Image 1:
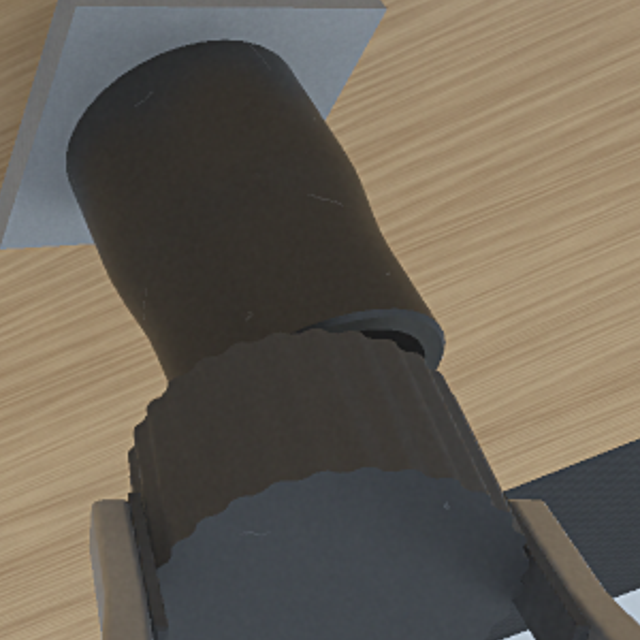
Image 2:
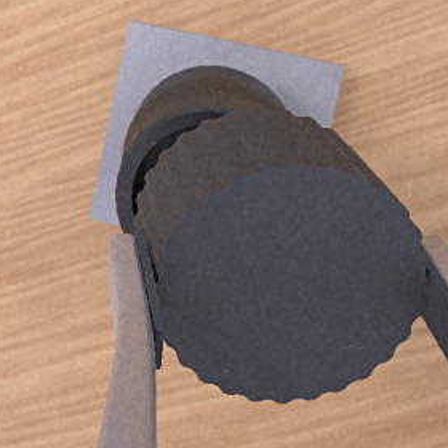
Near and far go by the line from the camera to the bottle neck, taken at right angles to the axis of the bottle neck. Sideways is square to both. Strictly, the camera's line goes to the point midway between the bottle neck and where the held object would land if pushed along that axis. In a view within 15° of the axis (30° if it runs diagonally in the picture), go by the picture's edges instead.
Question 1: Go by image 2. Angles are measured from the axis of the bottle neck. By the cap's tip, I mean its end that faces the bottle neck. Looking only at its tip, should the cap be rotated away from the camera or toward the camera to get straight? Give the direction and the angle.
Away from the camera, 14°
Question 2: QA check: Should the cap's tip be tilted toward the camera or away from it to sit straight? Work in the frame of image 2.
The tip should be tilted 14° away from the camera.
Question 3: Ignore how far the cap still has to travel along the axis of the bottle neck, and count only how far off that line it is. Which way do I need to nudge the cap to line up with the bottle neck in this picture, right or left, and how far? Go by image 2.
Left, 8 mm
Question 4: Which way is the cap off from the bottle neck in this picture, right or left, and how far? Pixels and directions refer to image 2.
Right, 8 mm
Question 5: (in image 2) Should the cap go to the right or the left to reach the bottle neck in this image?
The left
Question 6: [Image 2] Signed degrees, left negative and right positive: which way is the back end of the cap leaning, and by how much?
+12°
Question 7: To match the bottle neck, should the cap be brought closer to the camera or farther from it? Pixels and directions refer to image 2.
Closer
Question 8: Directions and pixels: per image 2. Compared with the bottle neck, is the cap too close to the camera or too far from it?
Too far
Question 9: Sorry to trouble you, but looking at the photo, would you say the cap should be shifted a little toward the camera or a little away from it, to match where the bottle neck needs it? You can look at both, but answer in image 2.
toward
